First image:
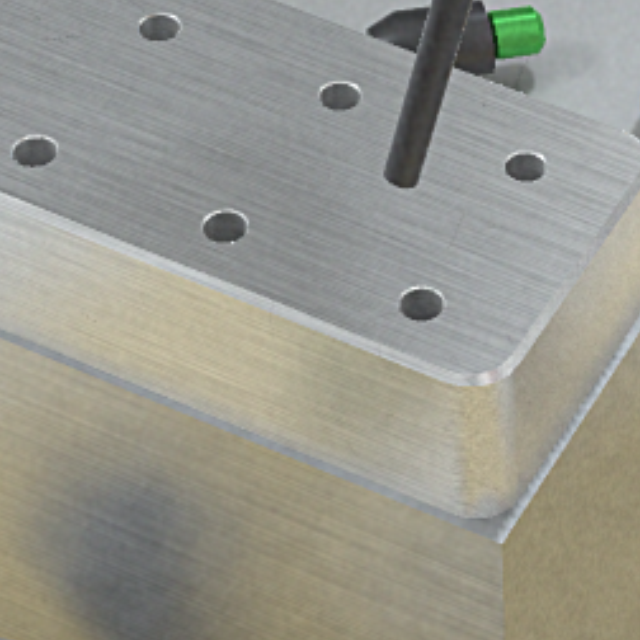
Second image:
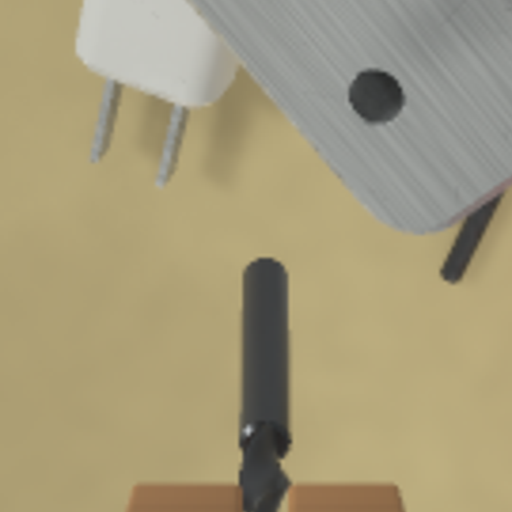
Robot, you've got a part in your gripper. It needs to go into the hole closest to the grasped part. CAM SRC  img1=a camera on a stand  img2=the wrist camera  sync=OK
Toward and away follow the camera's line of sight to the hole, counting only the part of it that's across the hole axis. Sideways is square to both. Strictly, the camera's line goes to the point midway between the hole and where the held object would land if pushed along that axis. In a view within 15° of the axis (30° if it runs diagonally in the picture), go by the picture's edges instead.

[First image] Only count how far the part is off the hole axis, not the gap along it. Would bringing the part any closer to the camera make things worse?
Yes
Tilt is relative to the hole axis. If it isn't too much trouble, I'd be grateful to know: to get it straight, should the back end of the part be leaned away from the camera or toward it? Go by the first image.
Toward
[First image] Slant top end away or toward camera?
toward
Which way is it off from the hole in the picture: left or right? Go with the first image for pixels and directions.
Left
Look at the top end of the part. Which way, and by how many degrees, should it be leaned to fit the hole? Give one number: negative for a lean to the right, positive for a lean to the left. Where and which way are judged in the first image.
+16°
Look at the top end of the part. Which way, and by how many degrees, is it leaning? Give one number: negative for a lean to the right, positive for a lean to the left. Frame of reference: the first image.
-16°
